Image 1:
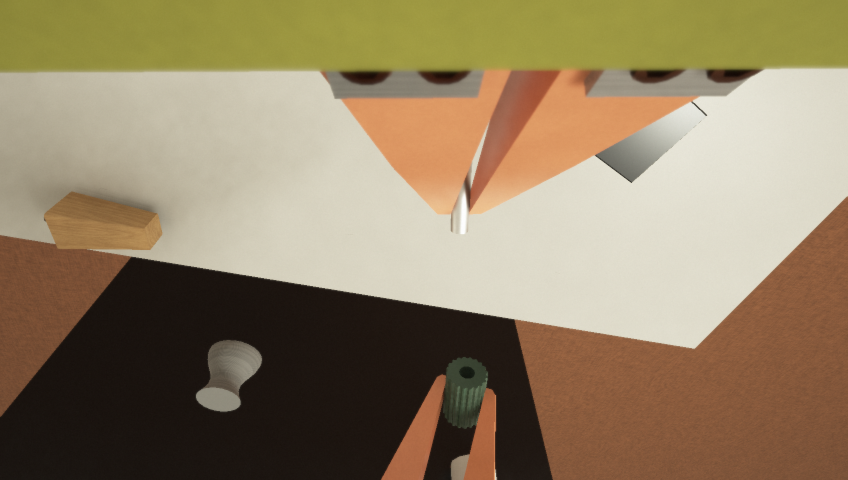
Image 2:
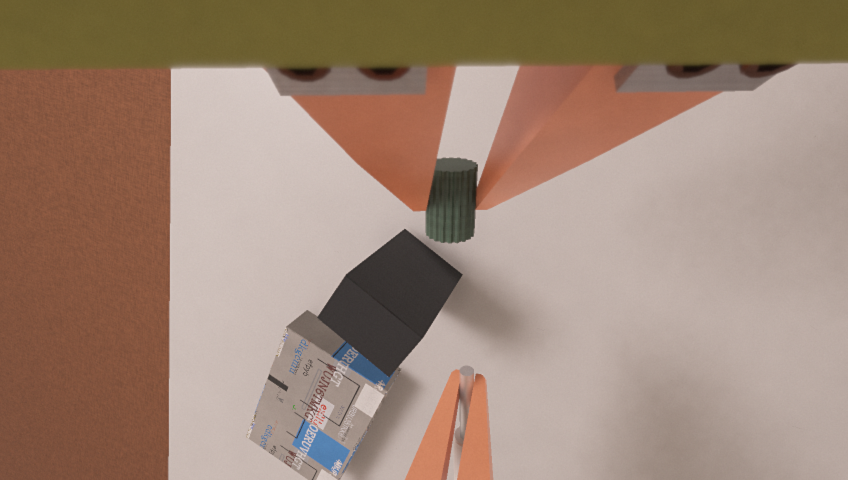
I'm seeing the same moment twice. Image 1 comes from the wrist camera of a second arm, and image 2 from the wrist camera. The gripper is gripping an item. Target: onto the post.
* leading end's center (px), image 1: (467, 372)
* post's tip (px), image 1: (459, 229)
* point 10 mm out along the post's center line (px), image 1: (458, 255)
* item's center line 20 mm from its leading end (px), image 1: (463, 406)
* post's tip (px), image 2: (466, 370)
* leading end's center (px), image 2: (449, 232)
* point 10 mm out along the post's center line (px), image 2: (466, 351)
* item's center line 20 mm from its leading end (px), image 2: (451, 174)
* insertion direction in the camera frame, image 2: [0.04, 0.90, 0.44]
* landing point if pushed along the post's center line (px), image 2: (452, 374)
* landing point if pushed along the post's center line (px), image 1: (476, 234)
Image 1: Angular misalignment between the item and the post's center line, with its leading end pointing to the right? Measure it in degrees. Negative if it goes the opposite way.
+2
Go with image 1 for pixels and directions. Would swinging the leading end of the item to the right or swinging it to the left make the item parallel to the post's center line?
left
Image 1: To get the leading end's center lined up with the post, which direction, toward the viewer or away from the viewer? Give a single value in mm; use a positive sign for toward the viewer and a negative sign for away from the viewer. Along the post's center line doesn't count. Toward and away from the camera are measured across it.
-2.7
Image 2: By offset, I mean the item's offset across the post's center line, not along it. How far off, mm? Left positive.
5.9 mm
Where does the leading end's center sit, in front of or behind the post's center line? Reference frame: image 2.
in front
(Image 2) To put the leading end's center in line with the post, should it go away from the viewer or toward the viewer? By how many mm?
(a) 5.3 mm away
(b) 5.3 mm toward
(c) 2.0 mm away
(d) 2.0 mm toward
c
